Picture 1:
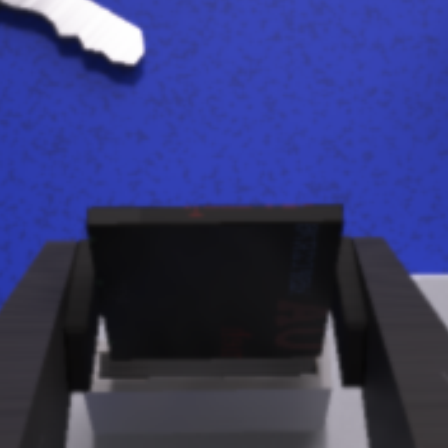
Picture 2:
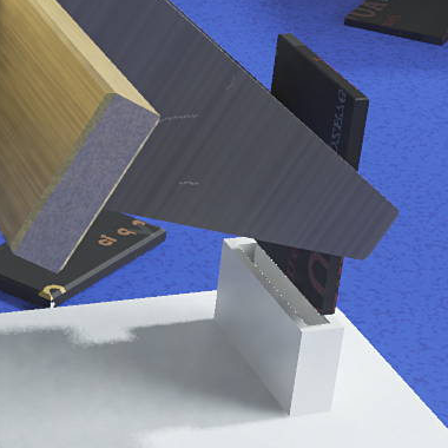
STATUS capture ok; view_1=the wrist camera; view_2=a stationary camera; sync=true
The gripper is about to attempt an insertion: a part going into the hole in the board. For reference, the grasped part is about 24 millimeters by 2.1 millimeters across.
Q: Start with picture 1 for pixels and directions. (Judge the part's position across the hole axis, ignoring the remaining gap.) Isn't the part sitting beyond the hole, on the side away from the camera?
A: Yes
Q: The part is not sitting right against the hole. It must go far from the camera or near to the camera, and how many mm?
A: Near to the camera, by 1 mm.
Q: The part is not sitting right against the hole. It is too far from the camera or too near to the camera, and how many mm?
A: Too far from the camera, by 1 mm.
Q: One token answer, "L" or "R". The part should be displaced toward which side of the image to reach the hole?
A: L
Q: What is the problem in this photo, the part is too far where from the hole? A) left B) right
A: B
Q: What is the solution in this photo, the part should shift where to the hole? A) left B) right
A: A
